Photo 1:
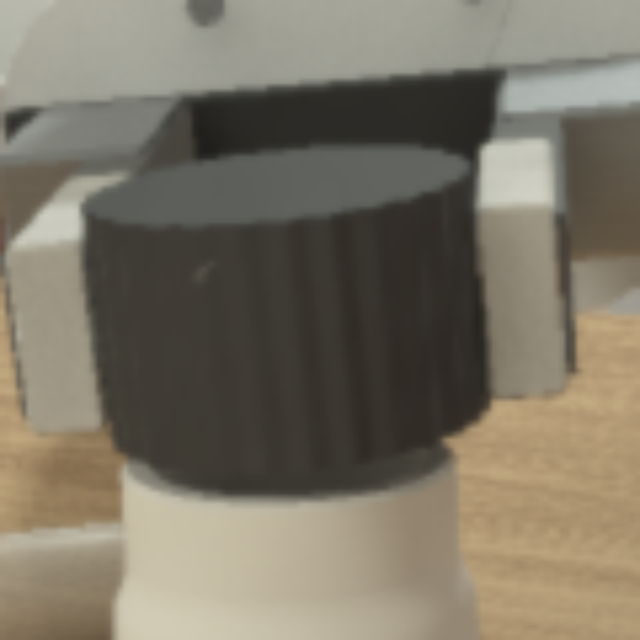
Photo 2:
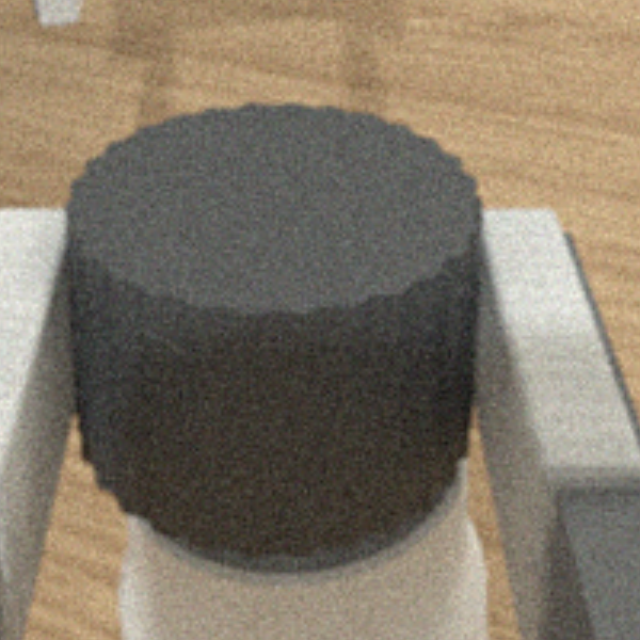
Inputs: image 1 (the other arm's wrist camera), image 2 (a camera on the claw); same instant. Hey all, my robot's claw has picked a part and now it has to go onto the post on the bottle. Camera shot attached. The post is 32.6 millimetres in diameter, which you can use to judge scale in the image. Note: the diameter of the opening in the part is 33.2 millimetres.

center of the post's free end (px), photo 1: (289, 458)
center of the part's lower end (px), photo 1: (301, 418)
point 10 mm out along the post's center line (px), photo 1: (284, 357)
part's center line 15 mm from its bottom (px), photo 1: (285, 266)
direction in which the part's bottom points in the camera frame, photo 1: [0.09, 0.95, 0.31]
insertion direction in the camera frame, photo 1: [0.03, 0.96, 0.29]
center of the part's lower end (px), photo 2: (275, 410)
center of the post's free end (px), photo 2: (292, 445)
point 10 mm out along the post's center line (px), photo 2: (286, 357)
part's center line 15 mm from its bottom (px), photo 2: (274, 271)
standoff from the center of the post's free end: 4 mm
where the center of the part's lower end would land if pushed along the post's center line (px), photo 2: (277, 445)
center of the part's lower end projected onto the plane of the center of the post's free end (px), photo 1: (303, 458)

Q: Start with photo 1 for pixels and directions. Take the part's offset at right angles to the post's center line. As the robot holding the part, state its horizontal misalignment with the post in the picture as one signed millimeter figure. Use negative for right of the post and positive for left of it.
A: -1 mm

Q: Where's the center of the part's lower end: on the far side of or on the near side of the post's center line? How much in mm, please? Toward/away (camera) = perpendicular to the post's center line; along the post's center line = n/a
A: 0 mm

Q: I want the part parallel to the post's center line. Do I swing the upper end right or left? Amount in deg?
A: 3° right

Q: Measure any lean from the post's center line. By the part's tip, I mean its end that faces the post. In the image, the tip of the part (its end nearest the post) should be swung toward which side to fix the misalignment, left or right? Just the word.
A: left

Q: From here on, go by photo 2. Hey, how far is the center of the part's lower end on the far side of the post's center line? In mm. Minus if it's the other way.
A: 0
